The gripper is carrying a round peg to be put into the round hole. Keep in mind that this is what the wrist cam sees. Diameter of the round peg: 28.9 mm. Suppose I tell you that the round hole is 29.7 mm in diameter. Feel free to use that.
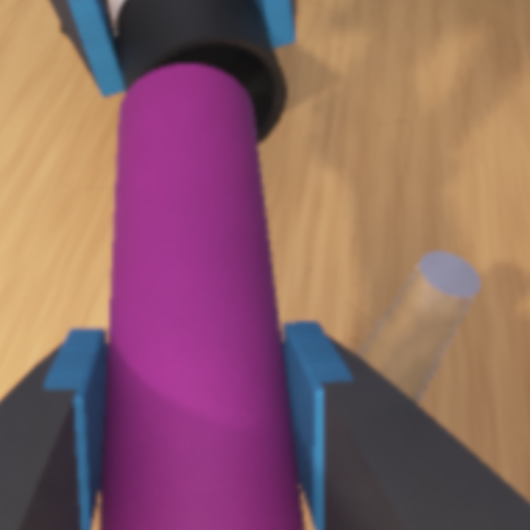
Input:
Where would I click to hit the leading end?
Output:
(186, 120)
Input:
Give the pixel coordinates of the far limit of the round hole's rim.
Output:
(220, 155)
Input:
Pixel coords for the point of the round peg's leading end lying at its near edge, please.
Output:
(171, 65)
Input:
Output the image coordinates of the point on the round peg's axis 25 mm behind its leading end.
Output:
(189, 204)
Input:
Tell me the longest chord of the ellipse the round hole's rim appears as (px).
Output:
137 px
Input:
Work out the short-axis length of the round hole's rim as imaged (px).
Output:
107 px
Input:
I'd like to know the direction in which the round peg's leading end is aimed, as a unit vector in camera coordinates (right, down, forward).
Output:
[-0.02, -0.76, 0.65]
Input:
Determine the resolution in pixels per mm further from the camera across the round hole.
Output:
3.6
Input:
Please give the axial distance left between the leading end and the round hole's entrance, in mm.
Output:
5 mm
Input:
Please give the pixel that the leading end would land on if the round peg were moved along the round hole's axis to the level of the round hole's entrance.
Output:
(182, 107)
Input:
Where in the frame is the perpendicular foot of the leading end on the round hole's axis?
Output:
(212, 119)
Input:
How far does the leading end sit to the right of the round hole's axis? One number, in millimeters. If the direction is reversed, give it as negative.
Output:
-5
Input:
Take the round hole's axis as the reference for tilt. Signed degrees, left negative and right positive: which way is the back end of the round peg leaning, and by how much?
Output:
-8°
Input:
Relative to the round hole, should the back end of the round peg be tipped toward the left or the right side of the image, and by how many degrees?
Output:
Toward the right side, 8 degrees
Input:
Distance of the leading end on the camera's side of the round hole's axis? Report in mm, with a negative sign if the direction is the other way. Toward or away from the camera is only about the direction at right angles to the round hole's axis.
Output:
2
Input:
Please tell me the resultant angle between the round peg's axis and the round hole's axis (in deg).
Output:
8°
